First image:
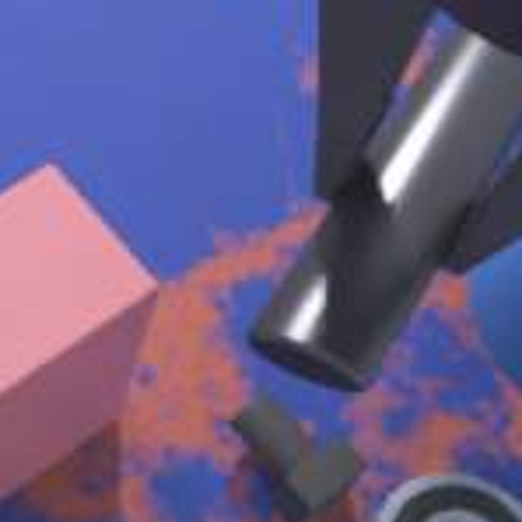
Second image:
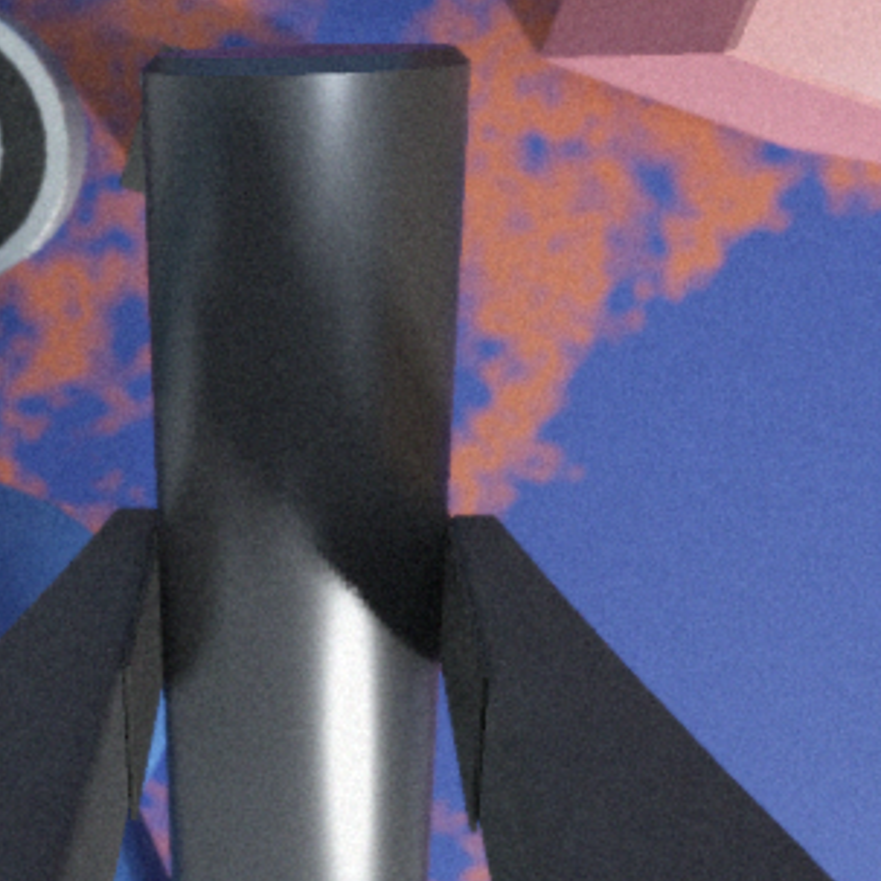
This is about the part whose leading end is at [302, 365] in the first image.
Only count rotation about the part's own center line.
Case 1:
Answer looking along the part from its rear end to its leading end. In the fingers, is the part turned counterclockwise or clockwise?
clockwise

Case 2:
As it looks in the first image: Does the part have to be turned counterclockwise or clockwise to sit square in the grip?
clockwise

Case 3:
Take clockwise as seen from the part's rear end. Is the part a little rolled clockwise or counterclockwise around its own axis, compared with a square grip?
clockwise

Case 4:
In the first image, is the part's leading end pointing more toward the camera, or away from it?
toward
